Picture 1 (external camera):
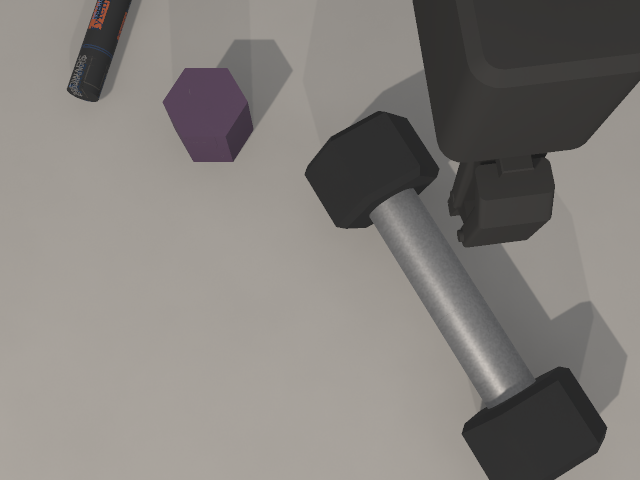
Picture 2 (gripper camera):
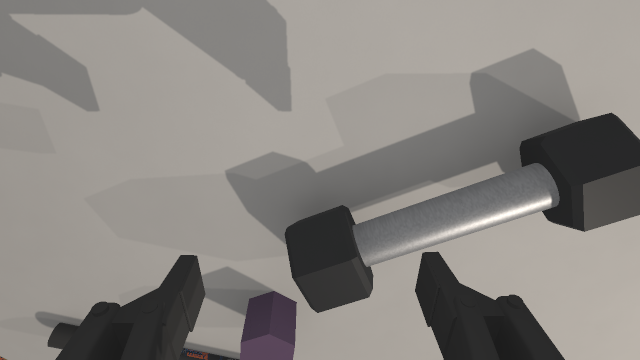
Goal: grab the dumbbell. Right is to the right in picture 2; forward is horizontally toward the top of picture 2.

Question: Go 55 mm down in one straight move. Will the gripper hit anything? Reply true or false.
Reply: true
